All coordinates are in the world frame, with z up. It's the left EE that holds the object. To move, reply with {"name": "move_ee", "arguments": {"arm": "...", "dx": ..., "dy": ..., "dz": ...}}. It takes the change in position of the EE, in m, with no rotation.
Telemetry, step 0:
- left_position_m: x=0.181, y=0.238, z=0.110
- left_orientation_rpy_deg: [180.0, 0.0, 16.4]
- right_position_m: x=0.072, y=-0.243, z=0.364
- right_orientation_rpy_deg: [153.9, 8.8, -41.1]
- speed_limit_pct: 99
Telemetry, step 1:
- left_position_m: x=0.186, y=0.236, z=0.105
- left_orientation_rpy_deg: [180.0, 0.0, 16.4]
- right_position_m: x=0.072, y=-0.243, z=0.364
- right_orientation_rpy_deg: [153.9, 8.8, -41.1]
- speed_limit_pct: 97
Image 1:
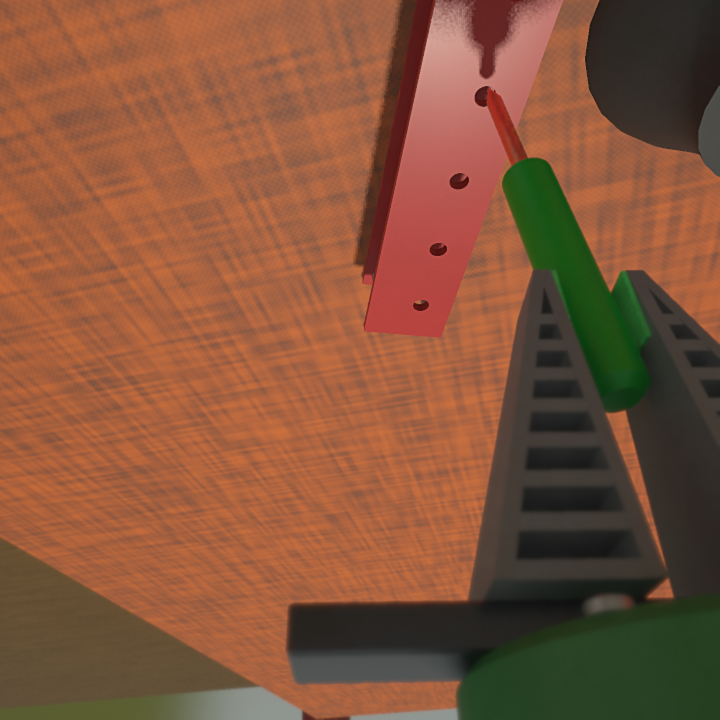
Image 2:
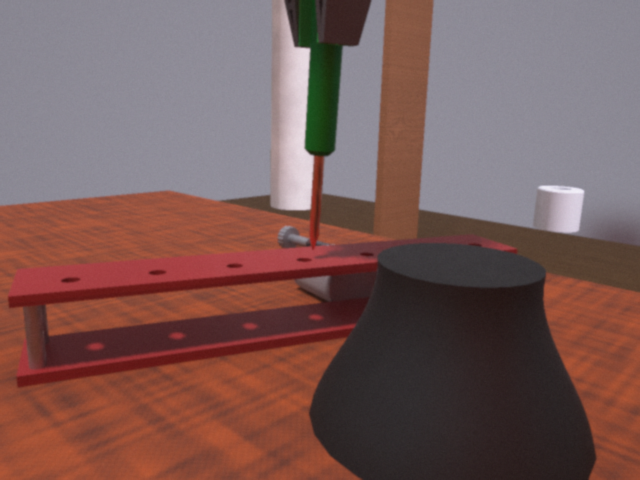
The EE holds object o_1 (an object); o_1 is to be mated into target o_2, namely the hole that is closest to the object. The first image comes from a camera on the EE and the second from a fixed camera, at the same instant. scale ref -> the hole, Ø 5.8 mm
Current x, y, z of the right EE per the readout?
x=0.072, y=-0.243, z=0.364
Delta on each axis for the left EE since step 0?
x=0.005, y=-0.002, z=-0.005
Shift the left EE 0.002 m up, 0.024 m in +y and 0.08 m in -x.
{"name": "move_ee", "arguments": {"arm": "left", "dx": -0.080, "dy": 0.024, "dz": 0.002}}
